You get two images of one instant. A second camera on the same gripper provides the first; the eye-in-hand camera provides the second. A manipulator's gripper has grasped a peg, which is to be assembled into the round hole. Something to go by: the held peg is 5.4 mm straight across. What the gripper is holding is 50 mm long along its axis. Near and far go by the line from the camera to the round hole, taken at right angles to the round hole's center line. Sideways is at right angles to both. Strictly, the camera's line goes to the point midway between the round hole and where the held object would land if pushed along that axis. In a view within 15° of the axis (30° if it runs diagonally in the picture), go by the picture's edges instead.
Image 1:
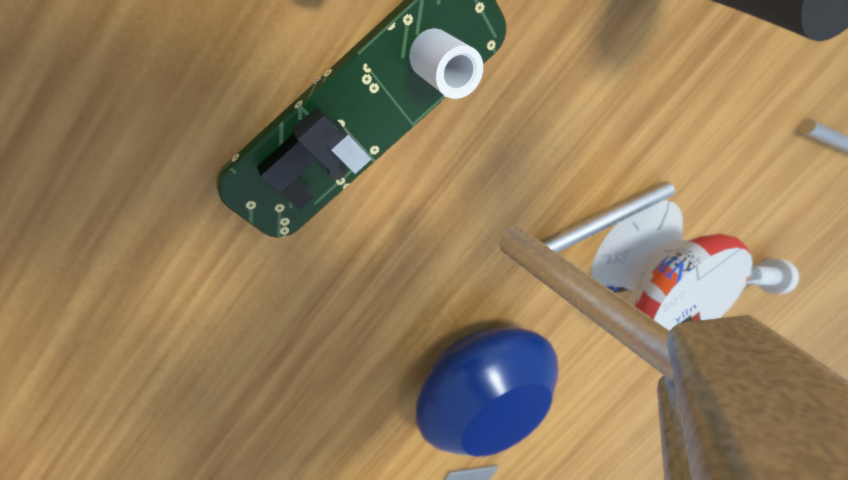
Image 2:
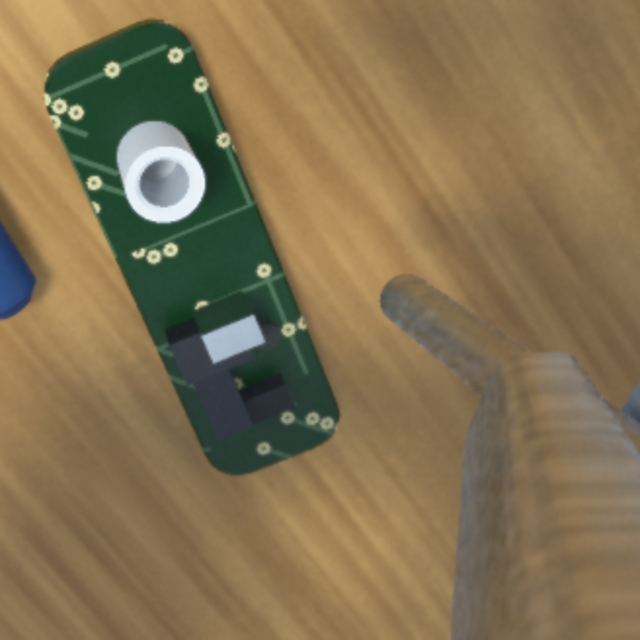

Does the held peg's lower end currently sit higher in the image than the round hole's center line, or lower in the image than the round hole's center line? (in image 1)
lower

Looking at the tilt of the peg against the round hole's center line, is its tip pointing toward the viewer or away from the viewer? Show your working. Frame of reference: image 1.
If it were straight, the peg would be seen about 49° from end-on
It's seen about 53° from end-on
Its tail end leans 53 - 49 = 4° away from the viewer, so its tip points toward the viewer
Final answer: toward

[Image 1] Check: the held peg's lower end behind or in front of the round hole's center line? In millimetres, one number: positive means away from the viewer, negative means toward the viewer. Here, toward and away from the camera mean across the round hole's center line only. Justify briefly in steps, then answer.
Image 1: tip at (511, 239), round hole at (460, 72)
Image 2: tip at (405, 299), round hole at (165, 184)
Let g be the gap along the axis, d the offset away from image 1's camera, and s the offset downward in image 1
s ≈ 16.9 mm
In image 1 it looks 23.7 mm out along the axis: 0.55 g + 0.83 d - 0.12 s = 23.7
In image 2 it looks 18.5 mm across the axis (right is positive): 0.98 d + 0.2 s = 18.5
Solving: g = 23.5 mm, d = 15.4 mm
Final answer: +15.4
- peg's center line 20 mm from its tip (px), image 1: (596, 301)
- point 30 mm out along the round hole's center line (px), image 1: (554, 136)
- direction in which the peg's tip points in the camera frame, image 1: [-0.54, -0.48, 0.69]
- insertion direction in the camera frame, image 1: [-0.41, -0.54, 0.73]
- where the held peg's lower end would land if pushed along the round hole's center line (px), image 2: (339, 221)
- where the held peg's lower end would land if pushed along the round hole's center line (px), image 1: (452, 179)
